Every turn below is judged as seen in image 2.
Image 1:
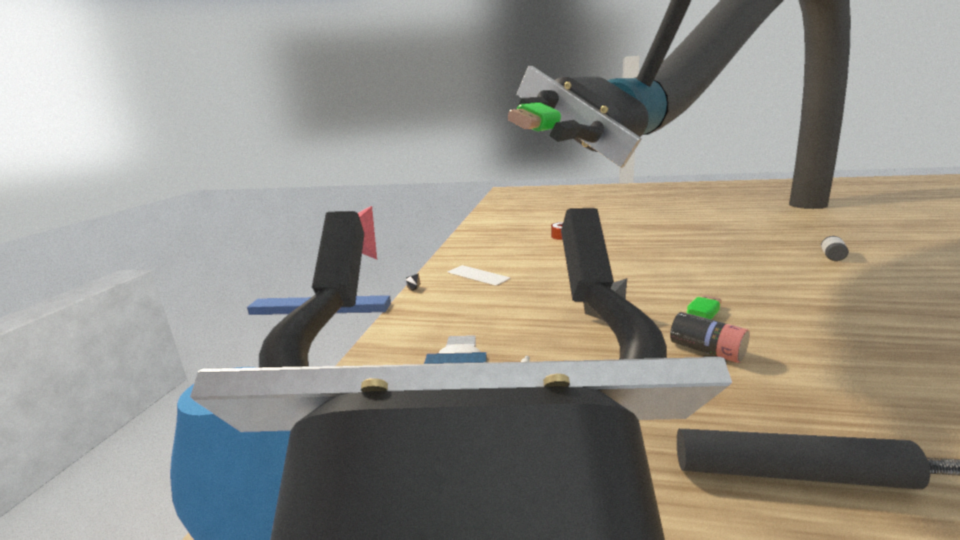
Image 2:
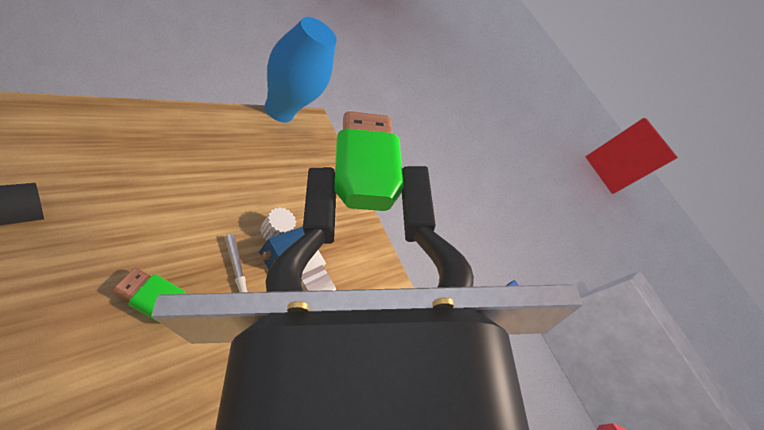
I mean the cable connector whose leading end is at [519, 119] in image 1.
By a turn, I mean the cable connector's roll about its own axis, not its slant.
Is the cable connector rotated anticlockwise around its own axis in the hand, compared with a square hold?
no
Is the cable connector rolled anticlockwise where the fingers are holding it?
no
